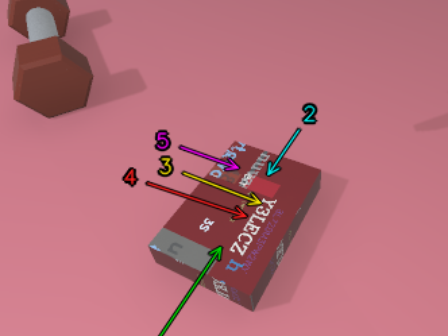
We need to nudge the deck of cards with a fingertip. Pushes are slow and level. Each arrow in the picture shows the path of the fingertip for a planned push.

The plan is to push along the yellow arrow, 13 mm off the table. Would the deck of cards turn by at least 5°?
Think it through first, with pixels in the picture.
The push goes from (183, 173) to (260, 203).
In the picture, it goes mostly right.
The center of mass is at (242, 213). Projected to the push's height, it's at (241, 209).
The push's line passes above the center of mass.
Pushing right, above the center of mass, turns it clockwise.
Answer: Yes.
